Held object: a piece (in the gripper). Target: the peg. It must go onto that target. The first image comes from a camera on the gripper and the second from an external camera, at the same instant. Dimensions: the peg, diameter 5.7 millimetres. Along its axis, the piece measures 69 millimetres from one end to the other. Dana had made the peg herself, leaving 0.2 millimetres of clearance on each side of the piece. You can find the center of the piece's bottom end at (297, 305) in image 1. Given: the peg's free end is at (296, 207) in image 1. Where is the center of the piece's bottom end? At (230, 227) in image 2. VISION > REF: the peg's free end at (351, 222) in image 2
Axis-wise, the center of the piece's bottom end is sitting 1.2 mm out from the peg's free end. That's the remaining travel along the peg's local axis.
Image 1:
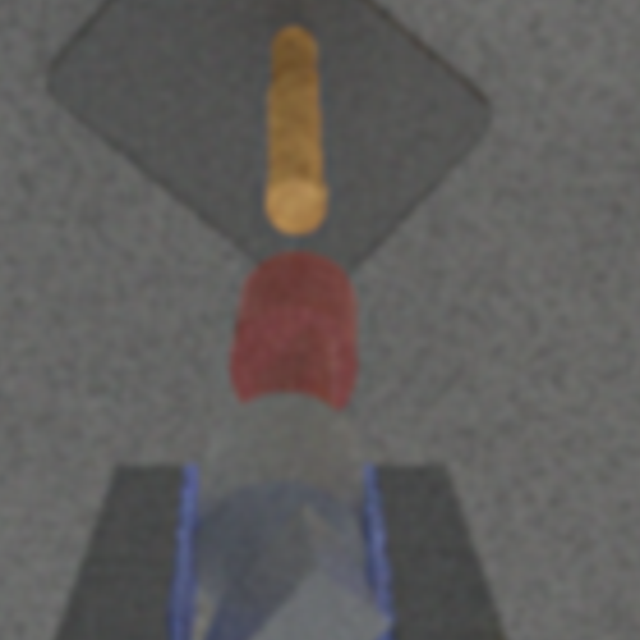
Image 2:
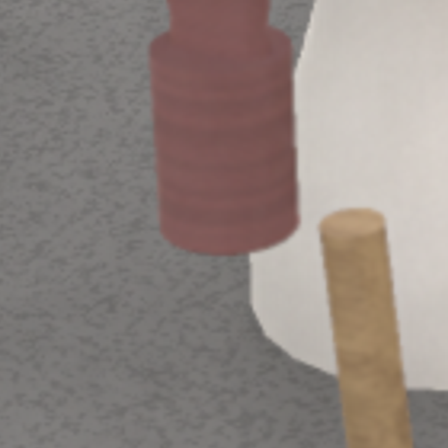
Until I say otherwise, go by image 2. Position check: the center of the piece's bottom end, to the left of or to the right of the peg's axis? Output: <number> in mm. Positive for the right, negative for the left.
-10

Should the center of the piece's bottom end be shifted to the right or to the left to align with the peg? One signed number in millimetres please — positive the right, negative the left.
10

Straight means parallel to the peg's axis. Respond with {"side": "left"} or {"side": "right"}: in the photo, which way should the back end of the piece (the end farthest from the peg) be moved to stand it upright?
{"side": "left"}

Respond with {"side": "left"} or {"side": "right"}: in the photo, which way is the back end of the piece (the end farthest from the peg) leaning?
{"side": "right"}

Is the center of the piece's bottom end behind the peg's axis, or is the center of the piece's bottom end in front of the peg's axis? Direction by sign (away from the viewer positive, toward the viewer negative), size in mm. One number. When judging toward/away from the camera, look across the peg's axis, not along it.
0

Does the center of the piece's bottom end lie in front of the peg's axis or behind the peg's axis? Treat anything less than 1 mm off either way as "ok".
ok

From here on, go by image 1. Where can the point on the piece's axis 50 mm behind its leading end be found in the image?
(281, 543)

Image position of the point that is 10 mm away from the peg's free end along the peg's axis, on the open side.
(297, 245)

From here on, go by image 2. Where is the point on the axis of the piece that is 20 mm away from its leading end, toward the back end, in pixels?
(218, 8)

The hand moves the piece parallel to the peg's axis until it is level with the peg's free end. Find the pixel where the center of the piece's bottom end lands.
(232, 240)

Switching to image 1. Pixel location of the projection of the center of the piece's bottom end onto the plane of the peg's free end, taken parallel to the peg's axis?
(297, 300)

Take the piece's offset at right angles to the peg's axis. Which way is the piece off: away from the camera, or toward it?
away

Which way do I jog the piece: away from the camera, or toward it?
toward
